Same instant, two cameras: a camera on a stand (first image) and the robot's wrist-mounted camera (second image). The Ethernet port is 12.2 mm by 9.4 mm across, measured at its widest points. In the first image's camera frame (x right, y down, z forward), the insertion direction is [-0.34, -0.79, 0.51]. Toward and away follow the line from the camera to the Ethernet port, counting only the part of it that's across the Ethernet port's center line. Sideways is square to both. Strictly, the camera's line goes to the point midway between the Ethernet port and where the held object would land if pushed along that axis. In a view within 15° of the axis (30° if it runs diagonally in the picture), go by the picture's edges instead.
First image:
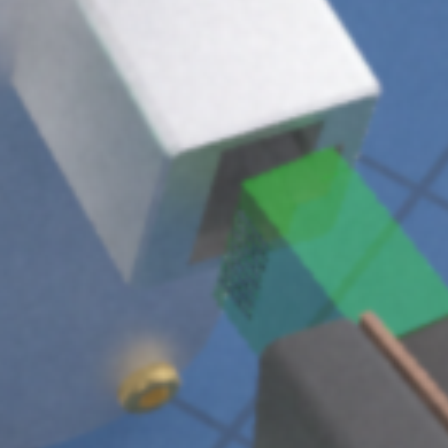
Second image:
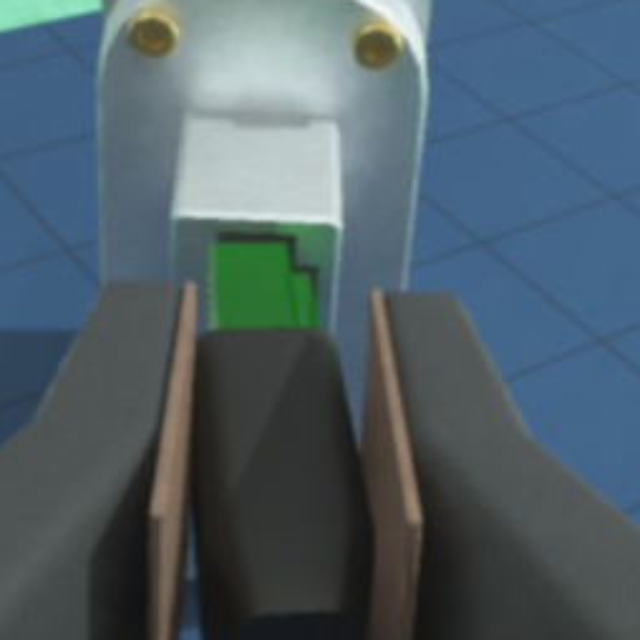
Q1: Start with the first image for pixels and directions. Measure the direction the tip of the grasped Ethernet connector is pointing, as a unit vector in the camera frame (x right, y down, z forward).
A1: [-0.44, -0.75, 0.50]

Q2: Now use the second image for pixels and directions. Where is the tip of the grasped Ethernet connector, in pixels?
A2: x=245, y=296

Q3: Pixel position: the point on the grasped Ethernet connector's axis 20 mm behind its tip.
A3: x=265, y=445

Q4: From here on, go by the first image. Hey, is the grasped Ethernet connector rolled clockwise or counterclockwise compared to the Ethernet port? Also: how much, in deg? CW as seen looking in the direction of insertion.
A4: 0°

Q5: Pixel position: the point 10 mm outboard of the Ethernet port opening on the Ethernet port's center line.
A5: x=327, y=314

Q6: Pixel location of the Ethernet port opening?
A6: x=255, y=193

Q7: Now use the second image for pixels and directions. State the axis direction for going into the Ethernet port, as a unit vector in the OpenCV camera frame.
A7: [-0.03, -0.57, 0.82]

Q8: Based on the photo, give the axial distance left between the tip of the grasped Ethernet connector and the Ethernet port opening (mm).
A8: 2.9

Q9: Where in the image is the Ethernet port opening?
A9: x=253, y=288

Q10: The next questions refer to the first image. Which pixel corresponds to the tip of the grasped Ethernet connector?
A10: x=269, y=220

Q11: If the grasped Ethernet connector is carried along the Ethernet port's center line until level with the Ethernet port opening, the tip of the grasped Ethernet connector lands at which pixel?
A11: x=248, y=185

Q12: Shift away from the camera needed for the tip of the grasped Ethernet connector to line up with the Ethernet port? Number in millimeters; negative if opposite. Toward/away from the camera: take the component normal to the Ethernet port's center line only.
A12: 1.4

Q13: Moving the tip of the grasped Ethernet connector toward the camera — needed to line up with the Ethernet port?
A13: No

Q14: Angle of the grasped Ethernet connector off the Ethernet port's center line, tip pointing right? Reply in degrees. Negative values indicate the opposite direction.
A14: -6

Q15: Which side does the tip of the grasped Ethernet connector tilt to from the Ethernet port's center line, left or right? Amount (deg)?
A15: 6° left

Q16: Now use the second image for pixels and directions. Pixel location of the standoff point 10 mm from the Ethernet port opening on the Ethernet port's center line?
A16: x=251, y=358

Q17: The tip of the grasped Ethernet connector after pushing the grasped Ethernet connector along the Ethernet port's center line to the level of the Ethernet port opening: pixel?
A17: x=246, y=277

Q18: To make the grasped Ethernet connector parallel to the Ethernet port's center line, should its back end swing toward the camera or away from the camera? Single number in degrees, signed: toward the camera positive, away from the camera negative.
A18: -1
